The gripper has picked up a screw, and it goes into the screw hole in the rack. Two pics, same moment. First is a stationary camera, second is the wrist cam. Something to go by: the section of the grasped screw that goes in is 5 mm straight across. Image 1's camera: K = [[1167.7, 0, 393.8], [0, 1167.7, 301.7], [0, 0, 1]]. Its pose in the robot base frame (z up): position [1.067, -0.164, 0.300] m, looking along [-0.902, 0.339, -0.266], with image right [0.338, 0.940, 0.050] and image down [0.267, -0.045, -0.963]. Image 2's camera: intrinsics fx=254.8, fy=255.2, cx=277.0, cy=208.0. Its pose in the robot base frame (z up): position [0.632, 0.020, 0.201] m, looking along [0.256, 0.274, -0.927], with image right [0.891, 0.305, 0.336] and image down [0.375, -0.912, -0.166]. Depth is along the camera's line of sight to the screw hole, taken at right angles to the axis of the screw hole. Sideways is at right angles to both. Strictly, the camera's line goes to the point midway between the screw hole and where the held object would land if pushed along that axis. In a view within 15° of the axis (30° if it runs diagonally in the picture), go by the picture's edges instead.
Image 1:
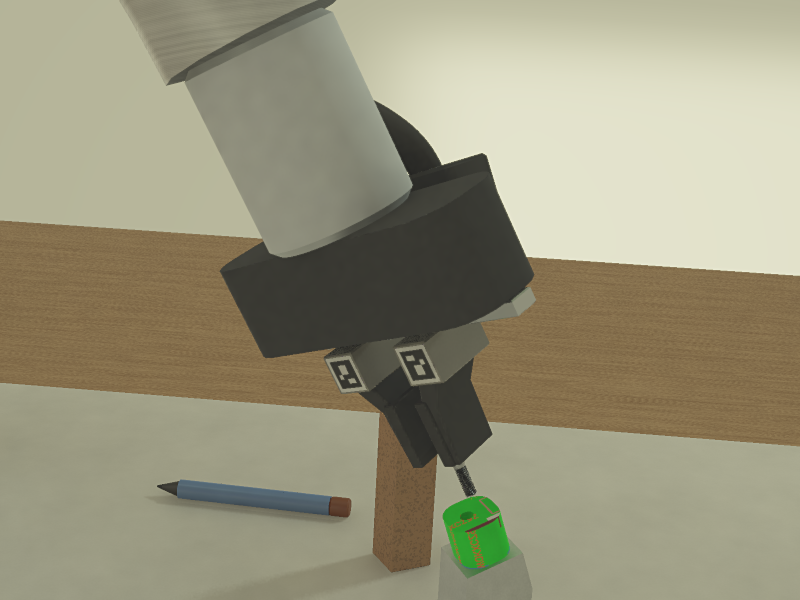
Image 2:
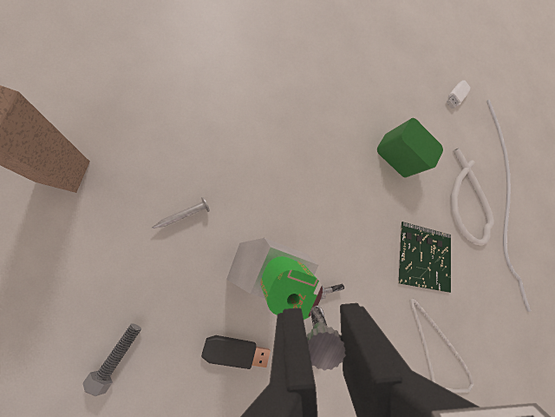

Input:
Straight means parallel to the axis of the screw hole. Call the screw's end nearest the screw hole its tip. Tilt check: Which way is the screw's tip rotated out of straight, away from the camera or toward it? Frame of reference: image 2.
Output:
The tip is rotated 11° away from the camera.

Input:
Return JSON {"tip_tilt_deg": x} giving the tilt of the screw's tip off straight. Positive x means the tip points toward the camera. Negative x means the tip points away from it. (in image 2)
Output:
{"tip_tilt_deg": -11}

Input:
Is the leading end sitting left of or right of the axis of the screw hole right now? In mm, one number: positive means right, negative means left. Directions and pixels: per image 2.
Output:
5.4

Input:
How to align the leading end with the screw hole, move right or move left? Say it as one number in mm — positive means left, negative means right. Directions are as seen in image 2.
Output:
5.4

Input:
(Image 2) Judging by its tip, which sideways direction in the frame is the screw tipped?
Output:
Right

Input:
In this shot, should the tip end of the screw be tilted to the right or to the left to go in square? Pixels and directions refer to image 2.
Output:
It should be tilted to the left.
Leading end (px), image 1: (471, 494)
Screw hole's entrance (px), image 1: (466, 515)
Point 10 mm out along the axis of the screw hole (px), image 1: (460, 494)
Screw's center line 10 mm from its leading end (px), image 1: (461, 471)
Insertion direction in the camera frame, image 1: [0.26, 0.90, 0.36]
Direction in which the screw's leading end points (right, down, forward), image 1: [0.38, 0.92, 0.12]
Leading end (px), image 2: (316, 311)
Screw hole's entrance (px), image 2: (293, 300)
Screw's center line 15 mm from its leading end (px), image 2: (321, 333)
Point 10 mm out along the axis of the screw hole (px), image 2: (300, 312)
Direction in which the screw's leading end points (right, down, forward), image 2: [0.05, -0.08, 1.00]
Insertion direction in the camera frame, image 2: [-0.22, -0.14, 0.97]
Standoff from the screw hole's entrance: 11.5 mm
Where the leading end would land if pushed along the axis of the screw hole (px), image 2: (307, 297)
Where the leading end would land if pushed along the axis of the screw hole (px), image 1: (478, 518)
